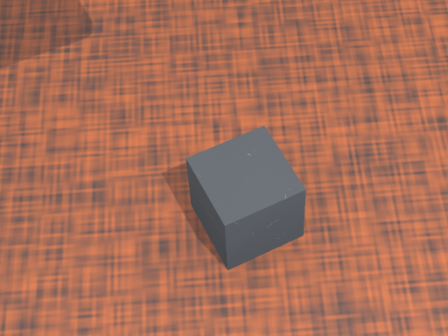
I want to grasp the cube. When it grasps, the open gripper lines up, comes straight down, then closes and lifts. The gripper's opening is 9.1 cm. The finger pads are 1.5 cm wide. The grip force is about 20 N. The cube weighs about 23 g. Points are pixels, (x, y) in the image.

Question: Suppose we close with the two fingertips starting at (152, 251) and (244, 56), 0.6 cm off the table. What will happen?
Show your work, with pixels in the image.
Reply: Way in: clear.
The fingers overlap it by 2.3 cm from their tips.
They only catch its edge, so the first finger pushes it aside.
Answer: A finger catches its edge, and pushes it aside.
